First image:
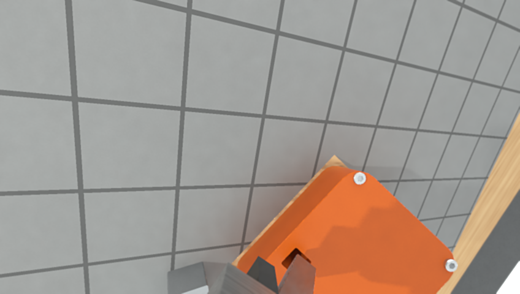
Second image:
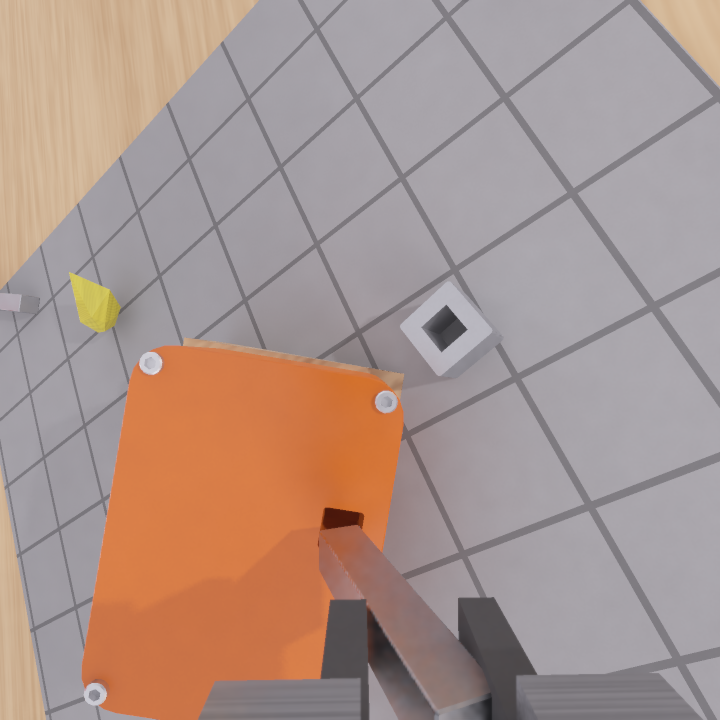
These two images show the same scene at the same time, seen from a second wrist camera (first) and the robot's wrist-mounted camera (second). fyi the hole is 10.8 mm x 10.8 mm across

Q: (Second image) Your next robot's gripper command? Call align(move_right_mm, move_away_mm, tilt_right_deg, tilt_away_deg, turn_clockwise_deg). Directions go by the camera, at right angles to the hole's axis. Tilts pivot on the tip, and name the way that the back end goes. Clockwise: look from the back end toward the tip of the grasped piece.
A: align(0.1, -0.9, -20, 0, 10)

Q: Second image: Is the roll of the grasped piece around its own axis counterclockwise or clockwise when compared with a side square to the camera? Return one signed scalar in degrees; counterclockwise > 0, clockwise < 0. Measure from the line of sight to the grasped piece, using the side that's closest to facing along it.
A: -32.2
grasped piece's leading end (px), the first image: [300, 270]
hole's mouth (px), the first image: [296, 262]
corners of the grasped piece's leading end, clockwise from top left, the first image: [297, 253], [316, 268], [304, 287], [285, 272]
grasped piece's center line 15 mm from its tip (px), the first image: [297, 280]
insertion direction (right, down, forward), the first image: [-0.02, 0.00, 1.00]
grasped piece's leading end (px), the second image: [338, 547]
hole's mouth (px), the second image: [340, 530]
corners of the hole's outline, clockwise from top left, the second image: [323, 506], [364, 513], [358, 554], [317, 547]
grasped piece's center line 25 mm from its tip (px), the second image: [377, 604]
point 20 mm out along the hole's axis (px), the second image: [336, 566]
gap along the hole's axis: 8.3 mm
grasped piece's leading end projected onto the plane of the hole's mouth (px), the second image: [340, 533]
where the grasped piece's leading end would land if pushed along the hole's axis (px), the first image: [297, 261]

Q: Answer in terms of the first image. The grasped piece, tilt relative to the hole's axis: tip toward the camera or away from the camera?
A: away

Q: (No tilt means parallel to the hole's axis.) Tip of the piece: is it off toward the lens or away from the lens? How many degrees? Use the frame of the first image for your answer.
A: Away from the lens, 17.2°
